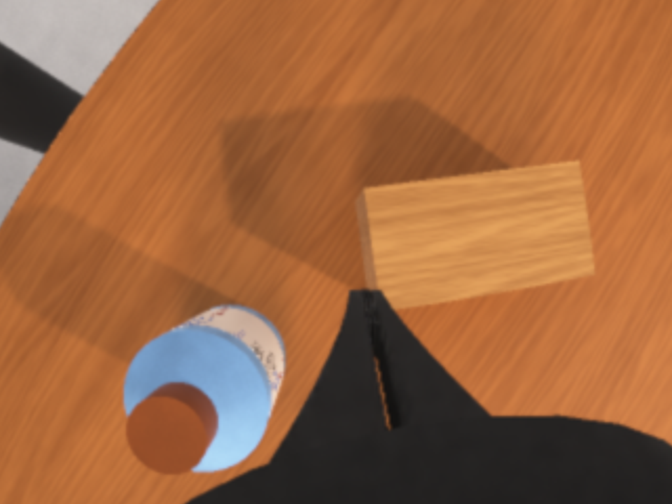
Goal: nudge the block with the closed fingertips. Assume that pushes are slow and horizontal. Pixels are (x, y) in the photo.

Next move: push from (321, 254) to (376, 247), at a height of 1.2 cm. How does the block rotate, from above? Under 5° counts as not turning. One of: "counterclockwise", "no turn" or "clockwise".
no turn

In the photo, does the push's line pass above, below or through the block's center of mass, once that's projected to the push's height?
Through it

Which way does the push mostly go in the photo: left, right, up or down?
right
